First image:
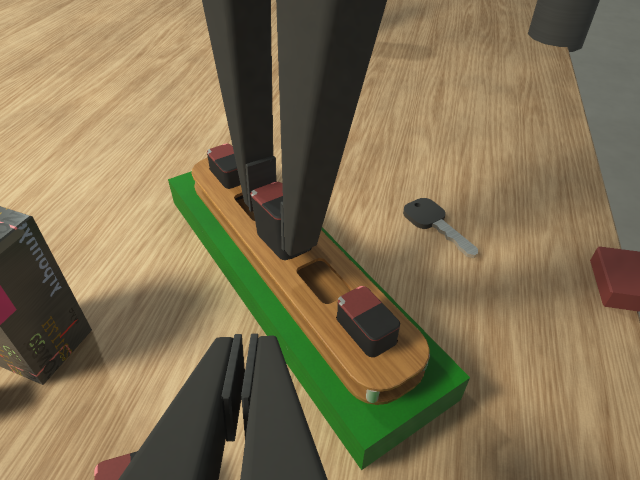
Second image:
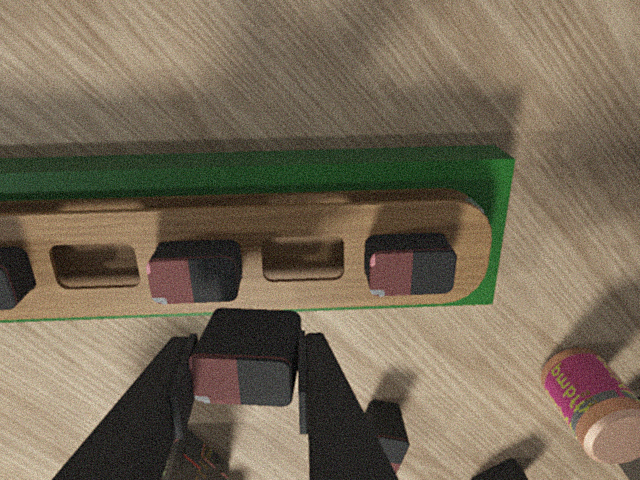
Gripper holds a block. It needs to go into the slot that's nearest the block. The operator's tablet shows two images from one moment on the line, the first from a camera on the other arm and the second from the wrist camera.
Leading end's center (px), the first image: (283, 241)
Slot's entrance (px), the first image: (323, 280)
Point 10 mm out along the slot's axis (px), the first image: (323, 265)
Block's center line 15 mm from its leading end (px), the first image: (280, 212)
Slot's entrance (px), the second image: (303, 259)
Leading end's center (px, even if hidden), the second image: (258, 330)
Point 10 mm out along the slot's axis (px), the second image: (303, 274)
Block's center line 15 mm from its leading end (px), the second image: (246, 363)
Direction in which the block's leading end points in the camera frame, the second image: [0.08, -0.42, 0.90]
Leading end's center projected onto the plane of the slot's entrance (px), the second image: (262, 293)
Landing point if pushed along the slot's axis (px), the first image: (285, 272)

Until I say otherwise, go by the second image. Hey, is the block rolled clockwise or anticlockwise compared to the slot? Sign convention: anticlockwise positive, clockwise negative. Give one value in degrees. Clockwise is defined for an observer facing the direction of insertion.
-1

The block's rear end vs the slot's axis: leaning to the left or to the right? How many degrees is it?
7° left

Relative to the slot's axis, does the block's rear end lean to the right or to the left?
Left

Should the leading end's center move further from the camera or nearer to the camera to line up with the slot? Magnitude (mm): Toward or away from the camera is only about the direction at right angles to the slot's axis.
13.3 mm nearer

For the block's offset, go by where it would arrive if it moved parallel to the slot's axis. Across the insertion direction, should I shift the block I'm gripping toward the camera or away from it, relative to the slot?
I should shift it toward the camera.

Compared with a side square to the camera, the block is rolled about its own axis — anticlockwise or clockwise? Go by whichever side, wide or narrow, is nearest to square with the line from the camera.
Anticlockwise

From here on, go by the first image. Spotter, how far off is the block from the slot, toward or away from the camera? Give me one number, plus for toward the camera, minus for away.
-5.4 mm

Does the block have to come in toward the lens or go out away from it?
in
